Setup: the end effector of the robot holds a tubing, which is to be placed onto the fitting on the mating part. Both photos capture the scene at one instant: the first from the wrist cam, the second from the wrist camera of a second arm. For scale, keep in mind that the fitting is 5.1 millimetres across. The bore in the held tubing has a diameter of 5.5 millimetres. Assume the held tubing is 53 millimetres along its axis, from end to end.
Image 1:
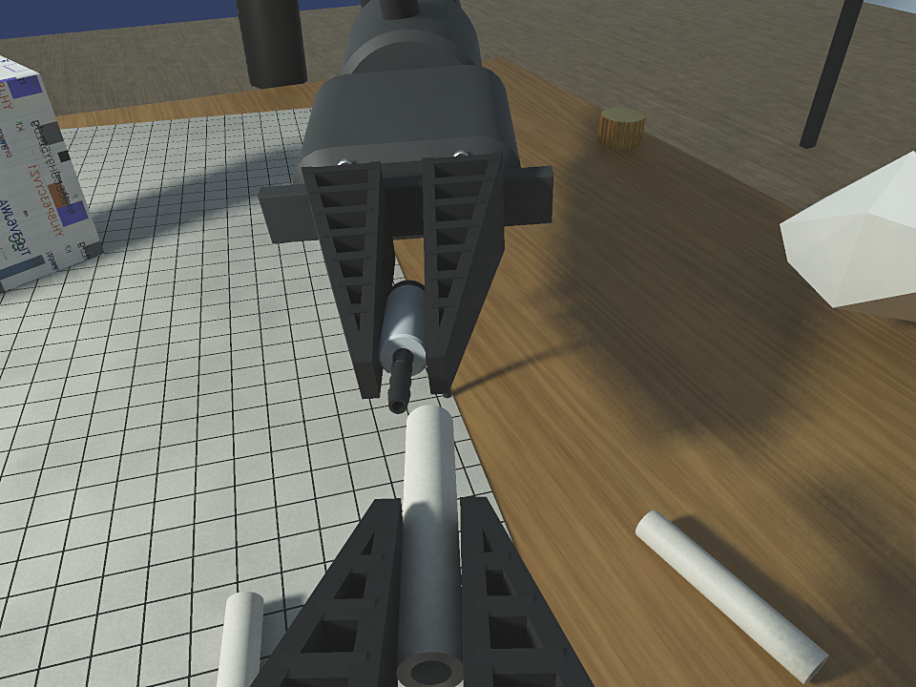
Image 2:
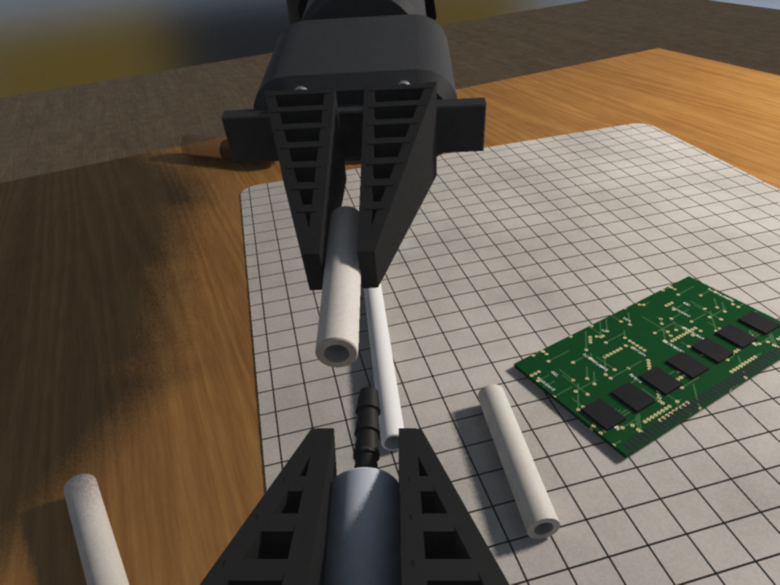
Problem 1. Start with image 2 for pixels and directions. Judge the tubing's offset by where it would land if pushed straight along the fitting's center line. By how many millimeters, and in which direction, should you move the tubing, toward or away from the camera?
1.1 mm away from the camera

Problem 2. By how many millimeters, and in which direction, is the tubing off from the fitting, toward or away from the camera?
1.1 mm toward the camera

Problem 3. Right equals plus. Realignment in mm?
7.3 mm

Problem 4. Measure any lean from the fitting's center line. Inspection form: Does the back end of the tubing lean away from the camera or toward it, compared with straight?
The back end leans 3° away from the camera.
